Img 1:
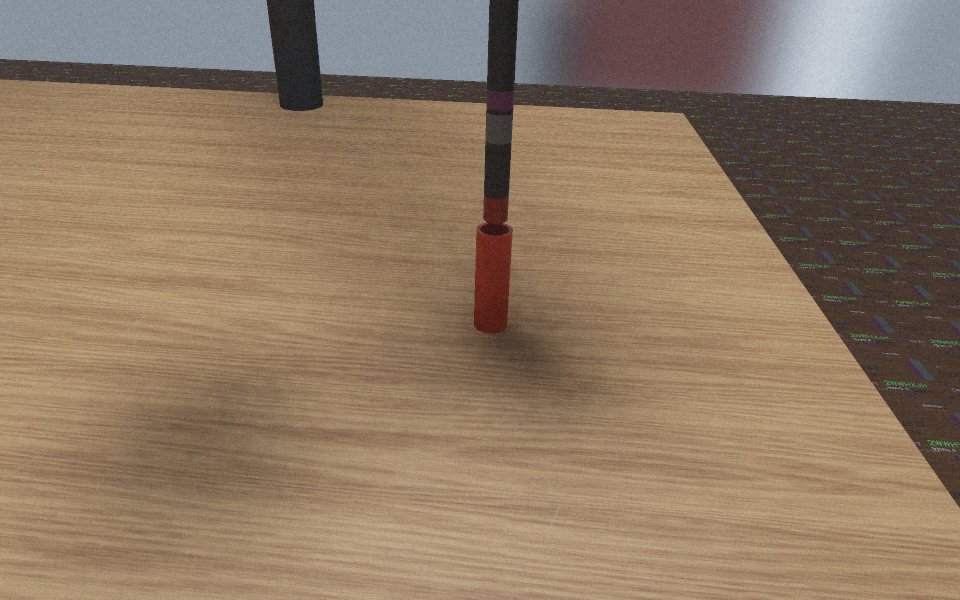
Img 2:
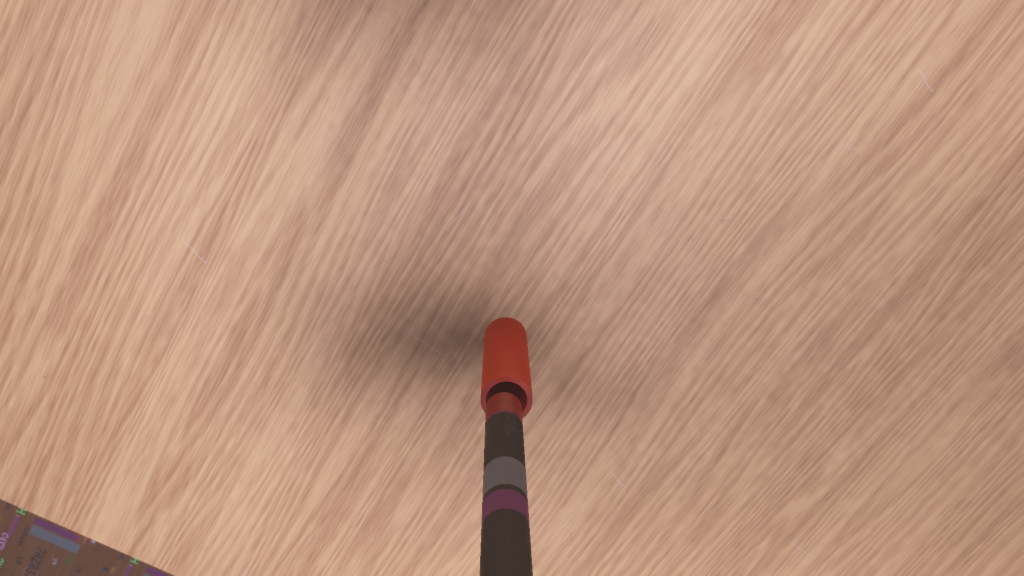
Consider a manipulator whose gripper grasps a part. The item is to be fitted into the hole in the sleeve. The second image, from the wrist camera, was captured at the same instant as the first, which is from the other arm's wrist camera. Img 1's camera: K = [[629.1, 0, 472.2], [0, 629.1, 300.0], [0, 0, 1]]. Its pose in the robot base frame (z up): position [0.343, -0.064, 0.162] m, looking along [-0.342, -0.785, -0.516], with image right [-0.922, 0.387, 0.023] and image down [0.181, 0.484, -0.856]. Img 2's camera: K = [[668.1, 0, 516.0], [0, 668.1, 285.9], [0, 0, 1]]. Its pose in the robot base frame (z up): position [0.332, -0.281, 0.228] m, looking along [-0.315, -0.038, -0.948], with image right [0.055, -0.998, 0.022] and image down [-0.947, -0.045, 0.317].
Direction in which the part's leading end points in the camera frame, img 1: [-0.02, 0.86, 0.52]
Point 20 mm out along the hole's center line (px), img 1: (496, 185)
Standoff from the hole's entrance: 4.5 mm

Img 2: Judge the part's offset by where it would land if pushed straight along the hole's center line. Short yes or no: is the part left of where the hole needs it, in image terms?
Yes

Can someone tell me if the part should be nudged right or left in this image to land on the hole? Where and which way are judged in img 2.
It should be nudged right.
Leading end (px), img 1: (495, 220)
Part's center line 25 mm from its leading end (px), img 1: (497, 163)
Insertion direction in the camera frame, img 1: [-0.02, 0.86, 0.52]
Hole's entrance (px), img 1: (494, 229)
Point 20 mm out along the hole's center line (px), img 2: (507, 435)
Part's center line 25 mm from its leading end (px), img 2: (504, 453)
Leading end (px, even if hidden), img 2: (503, 406)
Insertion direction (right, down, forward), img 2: [-0.02, -0.32, 0.95]
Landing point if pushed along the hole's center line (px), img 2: (503, 399)
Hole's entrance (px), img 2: (506, 400)

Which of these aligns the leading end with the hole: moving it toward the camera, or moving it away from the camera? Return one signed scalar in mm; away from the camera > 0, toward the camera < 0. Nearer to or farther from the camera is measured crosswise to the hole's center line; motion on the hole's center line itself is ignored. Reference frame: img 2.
0.3

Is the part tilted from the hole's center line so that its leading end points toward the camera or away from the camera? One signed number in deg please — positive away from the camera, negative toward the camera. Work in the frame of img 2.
0
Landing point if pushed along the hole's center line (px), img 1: (494, 230)
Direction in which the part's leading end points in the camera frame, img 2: [-0.03, -0.31, 0.95]
